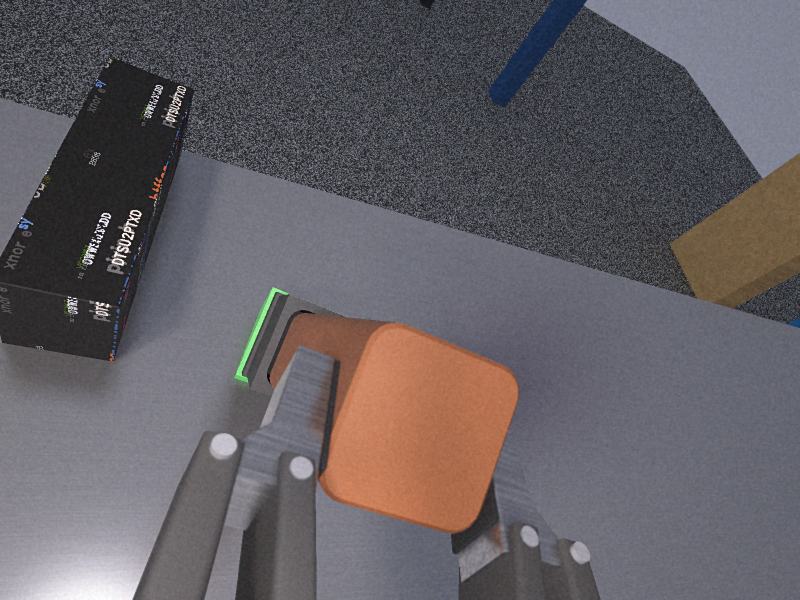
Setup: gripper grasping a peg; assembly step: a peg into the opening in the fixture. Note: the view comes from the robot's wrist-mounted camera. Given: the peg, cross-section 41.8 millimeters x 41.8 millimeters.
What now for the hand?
It's lined up and straight, so guide it straight in.
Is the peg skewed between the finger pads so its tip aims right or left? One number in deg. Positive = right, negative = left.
0
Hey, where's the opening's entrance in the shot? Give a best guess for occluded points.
(317, 358)
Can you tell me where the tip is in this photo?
(319, 361)
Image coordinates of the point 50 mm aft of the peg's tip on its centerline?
(338, 373)
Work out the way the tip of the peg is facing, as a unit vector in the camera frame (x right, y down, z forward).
[-0.32, 0.01, 0.95]
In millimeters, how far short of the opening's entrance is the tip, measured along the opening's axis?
Unclear when looking along the axis: about 0 to 15 mm. A look from the side would help.
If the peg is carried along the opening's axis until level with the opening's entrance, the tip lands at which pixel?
(316, 359)
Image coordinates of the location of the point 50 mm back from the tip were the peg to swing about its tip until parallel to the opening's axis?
(339, 374)
